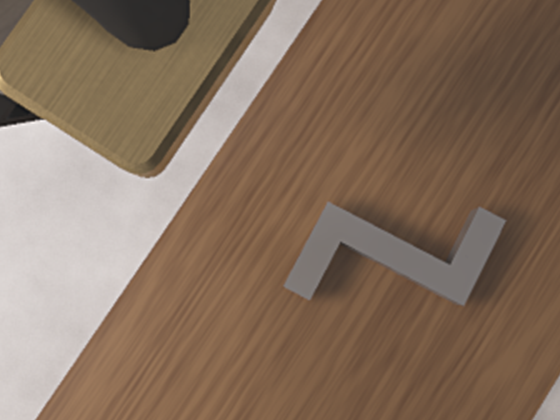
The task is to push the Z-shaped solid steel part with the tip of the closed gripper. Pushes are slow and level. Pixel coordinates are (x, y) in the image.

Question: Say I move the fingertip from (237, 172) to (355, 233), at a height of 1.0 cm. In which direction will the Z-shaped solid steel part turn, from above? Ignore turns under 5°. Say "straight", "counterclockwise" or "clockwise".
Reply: straight
